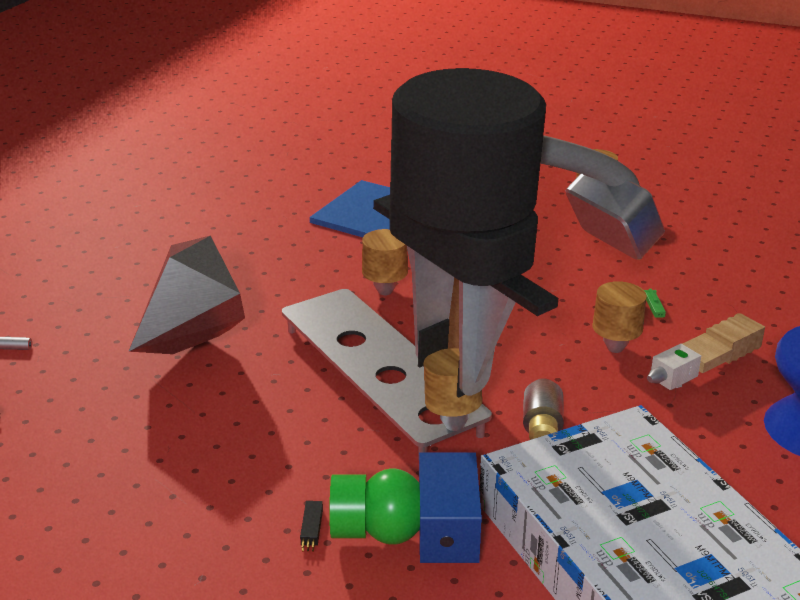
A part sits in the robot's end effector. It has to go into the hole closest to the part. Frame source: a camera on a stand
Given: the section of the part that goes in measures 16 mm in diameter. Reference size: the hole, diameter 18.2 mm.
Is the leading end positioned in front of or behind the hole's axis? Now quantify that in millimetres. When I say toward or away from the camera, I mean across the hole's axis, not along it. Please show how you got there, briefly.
Leading end at [455, 426], hole at [434, 414]
Gap along the axis ≈ 0.7 mm
Pushed straight in, it lands at [455, 427]
Its miss has a component of 11.8 px toward the viewer
Scale that way ≈ 1.11 px/mm
Offset = 11.8 / 1.11 = 10.6 mm
Answer: in front, 10.6 mm
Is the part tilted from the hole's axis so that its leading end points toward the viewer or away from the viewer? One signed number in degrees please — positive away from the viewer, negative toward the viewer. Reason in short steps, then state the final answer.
If it were straight, the part would be seen about 52° from end-on
It's seen about 58° from end-on
Its back end leans 58 - 52 = 6° away from the viewer, so its leading end points toward the viewer
Answer: -6
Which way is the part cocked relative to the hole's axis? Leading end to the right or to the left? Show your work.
Leading end at [455, 426]
30 mm back along its center line: [452, 378]
If it were straight, that would be at [456, 381]
The difference has a component of 4.0 px to the left
At about 1.87 px/mm, that's 4.0 / 1.87 = 2.1 mm
Its back end leans asin(2.1 / 30) = 4° that way, so its leading end points to the right
Answer: right
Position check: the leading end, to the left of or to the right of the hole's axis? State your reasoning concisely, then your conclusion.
Leading end at [455, 426], hole at [434, 414]
Gap along the axis ≈ 0.7 mm
Pushed straight in, it lands at [455, 427]
Its miss has a component of 20.9 px to the right
Scale that way ≈ 1.82 px/mm
Offset = 20.9 / 1.82 = 11.5 mm
Answer: right
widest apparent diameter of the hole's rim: 33 px
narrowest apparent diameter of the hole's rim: 20 px
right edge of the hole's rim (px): [450, 415]
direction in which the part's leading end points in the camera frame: [0.07, 0.90, 0.44]
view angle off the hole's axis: 53°
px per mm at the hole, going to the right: 1.8
